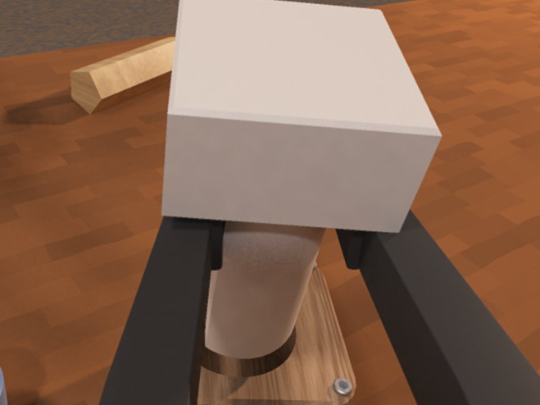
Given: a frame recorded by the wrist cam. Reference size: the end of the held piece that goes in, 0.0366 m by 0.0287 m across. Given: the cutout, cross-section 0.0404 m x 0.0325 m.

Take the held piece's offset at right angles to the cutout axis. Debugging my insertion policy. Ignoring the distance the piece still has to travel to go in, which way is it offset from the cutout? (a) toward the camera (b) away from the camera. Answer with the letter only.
a
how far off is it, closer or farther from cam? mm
closer, 1.2 mm
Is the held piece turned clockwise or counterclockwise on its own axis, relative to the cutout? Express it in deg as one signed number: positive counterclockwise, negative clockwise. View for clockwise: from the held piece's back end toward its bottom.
-2
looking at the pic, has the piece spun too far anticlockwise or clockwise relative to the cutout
clockwise
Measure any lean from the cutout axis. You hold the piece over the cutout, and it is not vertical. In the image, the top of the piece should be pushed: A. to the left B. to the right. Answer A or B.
A
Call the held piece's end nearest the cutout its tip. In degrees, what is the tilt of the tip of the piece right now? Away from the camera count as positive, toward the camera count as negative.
+8°
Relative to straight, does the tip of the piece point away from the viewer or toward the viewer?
away
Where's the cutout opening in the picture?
(234, 325)
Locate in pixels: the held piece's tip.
(238, 306)
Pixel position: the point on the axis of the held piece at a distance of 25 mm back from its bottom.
(249, 255)
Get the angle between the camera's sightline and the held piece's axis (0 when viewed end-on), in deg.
37
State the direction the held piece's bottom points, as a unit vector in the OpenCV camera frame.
[-0.09, 0.76, 0.64]
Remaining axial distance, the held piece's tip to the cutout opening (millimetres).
9.9 mm
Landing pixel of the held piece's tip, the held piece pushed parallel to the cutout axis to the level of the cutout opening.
(235, 328)
